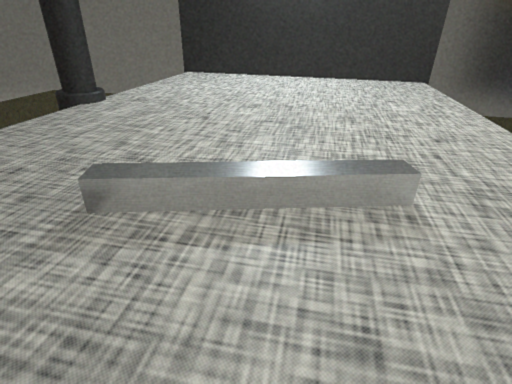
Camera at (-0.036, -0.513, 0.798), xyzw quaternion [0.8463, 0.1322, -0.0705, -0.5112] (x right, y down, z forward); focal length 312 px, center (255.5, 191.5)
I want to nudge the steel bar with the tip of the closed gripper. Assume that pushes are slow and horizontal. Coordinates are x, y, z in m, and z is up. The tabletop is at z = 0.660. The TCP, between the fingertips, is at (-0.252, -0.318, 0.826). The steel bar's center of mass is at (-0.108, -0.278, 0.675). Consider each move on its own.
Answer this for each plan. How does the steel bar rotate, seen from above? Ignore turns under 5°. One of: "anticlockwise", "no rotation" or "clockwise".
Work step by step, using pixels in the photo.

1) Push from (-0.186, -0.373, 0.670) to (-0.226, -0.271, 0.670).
Center of mass: (254, 184)
Path: (106, 233) to (144, 169)
Looking along the push, its line passes 0.108 m left of the center of mass.
Pushing on the left turns it clockwise.
Answer: clockwise

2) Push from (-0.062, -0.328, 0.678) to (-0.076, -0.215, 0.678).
Center of mass: (254, 184)
Path: (295, 220) to (302, 161)
Looking along the push, its line passes 0.039 m right of the center of mass.
Pushing on the right turns it counterclockwise.
Answer: anticlockwise
